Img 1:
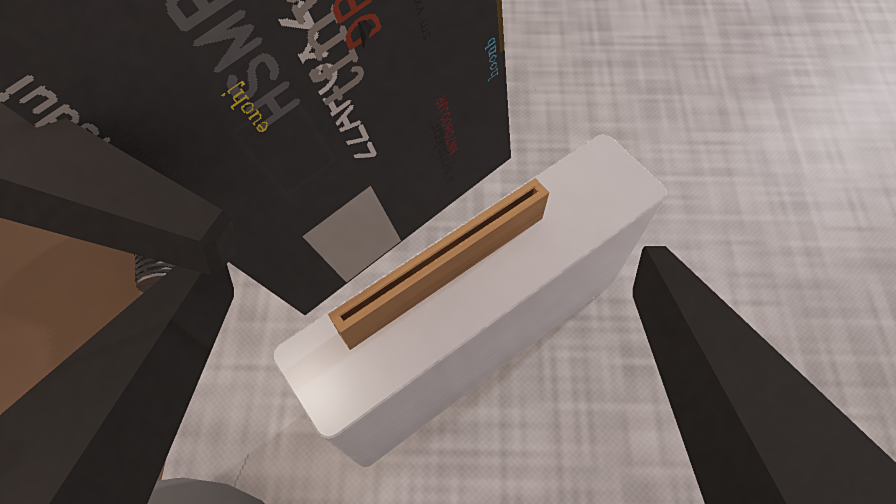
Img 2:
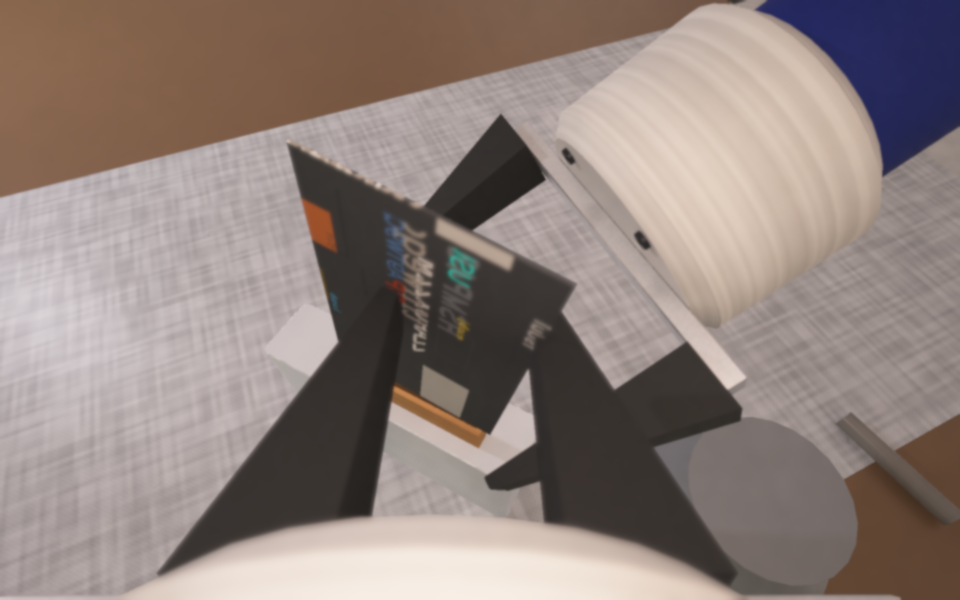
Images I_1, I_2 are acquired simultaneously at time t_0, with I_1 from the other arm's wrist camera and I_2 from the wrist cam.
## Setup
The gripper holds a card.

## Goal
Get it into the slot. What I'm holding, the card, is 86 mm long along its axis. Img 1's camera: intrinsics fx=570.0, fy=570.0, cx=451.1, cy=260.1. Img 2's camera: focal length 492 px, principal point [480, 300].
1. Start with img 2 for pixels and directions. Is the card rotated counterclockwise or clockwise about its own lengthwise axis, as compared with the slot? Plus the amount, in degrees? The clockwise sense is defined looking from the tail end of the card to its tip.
1 deg counterclockwise
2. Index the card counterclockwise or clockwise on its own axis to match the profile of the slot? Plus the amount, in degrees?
1 deg clockwise
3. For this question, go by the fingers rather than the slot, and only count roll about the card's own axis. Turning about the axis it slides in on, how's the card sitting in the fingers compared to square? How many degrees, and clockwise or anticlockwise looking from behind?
28 degrees clockwise
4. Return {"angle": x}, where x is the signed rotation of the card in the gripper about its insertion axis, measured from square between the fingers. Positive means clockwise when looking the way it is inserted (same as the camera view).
{"angle": 28}
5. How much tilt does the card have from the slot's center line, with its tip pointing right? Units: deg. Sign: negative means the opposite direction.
-6
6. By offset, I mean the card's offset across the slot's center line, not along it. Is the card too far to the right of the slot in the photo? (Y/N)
Y
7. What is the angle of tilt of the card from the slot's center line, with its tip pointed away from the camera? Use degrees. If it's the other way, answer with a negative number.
+6
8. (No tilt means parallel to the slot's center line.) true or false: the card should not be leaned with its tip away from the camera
true
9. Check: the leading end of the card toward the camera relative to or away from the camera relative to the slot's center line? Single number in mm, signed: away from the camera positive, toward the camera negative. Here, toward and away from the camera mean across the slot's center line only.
-7
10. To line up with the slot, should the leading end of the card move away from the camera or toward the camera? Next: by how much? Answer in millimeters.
7 mm away
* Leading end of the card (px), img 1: [409, 233]
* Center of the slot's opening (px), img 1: [444, 250]
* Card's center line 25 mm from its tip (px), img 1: [380, 174]
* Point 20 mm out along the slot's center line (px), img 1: [442, 203]
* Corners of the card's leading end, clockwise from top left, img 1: [308, 308], [503, 159], [506, 162], [310, 311]
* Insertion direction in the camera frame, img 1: [0.01, 0.44, 0.90]
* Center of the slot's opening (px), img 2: [405, 389]
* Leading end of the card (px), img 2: [414, 391]
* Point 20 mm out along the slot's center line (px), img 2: [397, 361]
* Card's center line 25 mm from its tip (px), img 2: [416, 359]
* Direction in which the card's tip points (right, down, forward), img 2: [-0.14, 0.50, 0.85]
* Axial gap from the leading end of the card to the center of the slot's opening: 11 mm
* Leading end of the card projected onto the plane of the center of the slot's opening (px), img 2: [417, 404]
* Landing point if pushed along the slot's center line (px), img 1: [413, 256]
